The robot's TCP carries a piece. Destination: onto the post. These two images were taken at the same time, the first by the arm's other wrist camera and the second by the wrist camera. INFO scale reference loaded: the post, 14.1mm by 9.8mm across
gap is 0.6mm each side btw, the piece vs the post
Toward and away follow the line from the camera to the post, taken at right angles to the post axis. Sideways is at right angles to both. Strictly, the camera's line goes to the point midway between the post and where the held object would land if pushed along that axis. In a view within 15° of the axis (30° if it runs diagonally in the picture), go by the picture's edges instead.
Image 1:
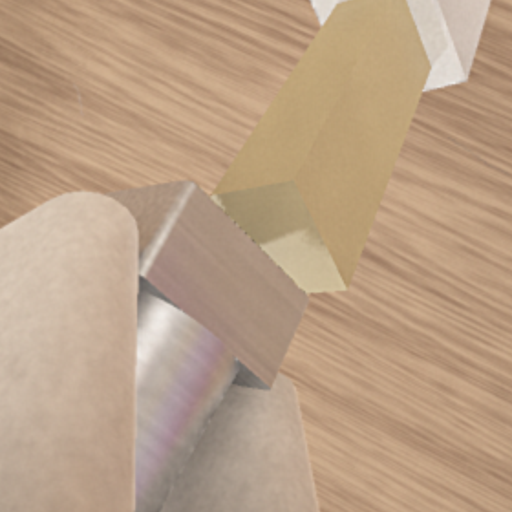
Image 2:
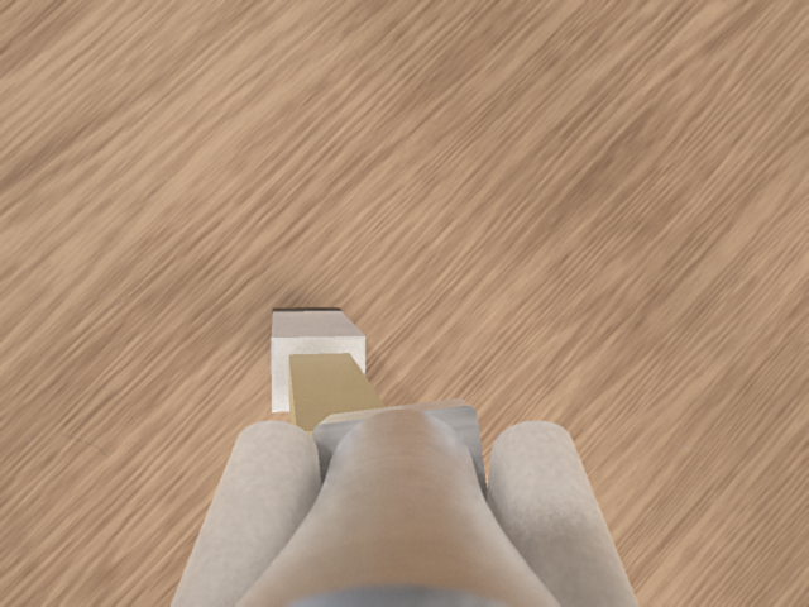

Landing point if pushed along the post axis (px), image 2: [390, 440]
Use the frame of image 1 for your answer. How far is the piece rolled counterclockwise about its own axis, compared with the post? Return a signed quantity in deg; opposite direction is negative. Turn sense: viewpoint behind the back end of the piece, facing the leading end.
+7
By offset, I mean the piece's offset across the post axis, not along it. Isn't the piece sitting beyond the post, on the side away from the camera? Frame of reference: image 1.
No
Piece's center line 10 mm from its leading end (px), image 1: [158, 333]
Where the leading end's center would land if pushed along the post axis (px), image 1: [231, 201]
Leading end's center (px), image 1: [205, 244]
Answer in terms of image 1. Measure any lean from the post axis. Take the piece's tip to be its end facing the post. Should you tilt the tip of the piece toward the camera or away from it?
away
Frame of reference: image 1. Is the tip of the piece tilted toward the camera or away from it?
toward
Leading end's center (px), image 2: [401, 460]
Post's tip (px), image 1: [278, 242]
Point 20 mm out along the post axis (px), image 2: [375, 544]
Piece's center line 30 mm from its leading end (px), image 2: [399, 552]
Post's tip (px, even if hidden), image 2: [348, 462]
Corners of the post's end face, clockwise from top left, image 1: [210, 195], [293, 180], [347, 290], [265, 296]
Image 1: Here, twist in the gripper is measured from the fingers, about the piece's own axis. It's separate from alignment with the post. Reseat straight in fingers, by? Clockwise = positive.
+7°
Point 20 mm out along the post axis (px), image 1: [203, 389]
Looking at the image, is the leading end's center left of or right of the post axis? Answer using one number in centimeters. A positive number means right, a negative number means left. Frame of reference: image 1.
-0.6
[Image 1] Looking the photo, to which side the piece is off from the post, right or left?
Left
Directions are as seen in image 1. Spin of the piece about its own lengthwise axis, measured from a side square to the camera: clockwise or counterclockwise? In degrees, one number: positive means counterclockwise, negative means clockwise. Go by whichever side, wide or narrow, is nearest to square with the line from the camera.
-34
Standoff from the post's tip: 0.7 cm
